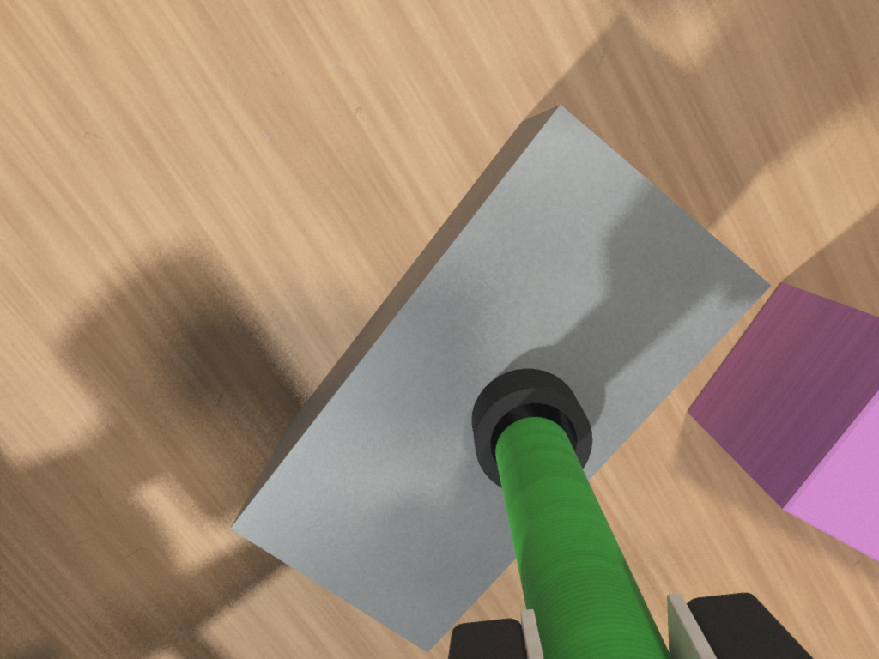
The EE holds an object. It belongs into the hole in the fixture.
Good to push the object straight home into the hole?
Yes. It's lined up and straight, so guide it straight in.
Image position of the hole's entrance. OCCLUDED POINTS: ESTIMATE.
(533,443)
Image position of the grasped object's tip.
(531,448)
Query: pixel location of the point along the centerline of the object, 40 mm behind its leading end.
(592,631)
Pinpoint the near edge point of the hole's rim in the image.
(521,405)
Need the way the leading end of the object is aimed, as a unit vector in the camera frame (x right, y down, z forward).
[-0.01, -0.27, 0.96]
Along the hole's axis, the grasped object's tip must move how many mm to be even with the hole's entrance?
3 mm
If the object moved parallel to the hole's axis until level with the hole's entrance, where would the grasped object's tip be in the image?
(529,440)
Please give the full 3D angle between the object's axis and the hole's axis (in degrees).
0.1°
